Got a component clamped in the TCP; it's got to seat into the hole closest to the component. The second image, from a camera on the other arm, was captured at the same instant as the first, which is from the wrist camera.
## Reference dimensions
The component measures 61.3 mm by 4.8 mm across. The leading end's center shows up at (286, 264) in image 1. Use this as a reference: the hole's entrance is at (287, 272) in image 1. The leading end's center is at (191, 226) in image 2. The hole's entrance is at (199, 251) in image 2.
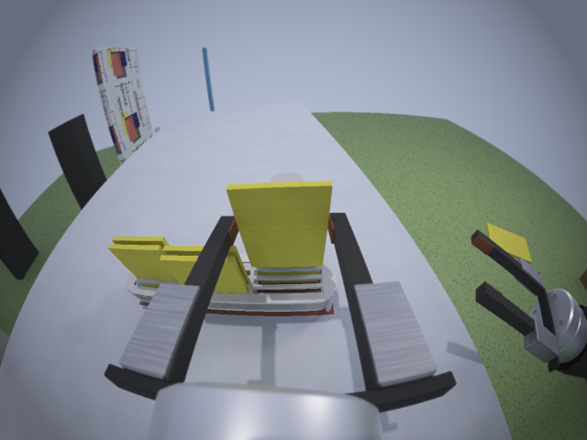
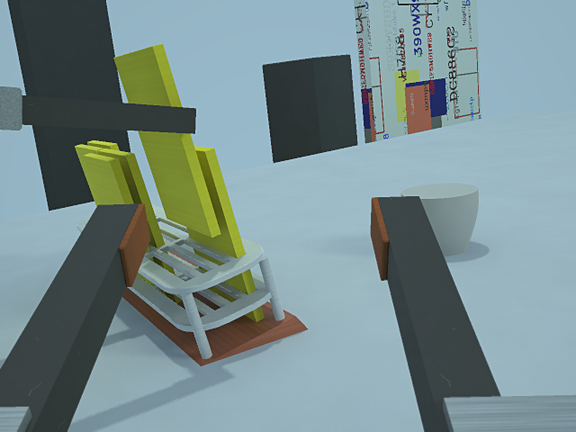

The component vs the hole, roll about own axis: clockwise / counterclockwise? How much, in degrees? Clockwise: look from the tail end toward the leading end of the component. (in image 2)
0 degrees

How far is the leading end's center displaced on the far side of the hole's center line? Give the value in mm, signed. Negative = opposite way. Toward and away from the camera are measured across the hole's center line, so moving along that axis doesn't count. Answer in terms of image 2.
0.0
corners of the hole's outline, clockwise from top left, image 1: (254, 270), (321, 269), (321, 274), (254, 275)
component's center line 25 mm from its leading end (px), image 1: (285, 248)
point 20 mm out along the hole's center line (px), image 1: (286, 261)
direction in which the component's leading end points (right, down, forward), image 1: [0.03, 0.66, 0.75]
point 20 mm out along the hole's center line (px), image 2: (188, 215)
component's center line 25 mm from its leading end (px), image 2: (177, 180)
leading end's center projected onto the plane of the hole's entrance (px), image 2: (199, 251)
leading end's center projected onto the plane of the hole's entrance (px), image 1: (287, 272)

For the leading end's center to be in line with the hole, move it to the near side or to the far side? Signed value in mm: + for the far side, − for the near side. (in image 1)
-0.1
